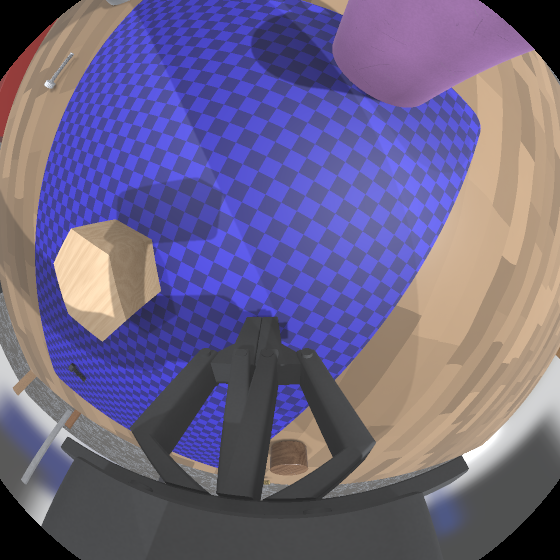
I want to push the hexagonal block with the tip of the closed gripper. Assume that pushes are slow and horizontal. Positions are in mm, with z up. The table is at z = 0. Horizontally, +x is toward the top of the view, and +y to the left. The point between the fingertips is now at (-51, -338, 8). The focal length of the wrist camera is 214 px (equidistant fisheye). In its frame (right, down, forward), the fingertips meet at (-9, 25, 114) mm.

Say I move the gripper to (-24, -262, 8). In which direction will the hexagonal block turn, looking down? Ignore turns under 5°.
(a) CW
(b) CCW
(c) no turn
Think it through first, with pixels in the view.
The push goes from (262, 326) to (134, 278).
In the view, it goes mostly left.
The center of mass is at (105, 277). Projected to the push's height, it's at (115, 272).
The push's line passes through the center of mass.
Pushing left, through the center of mass, slides it with almost no turn.
Answer: c

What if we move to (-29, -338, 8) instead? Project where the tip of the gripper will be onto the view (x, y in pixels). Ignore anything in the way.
(261, 288)

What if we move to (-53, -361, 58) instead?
(318, 402)
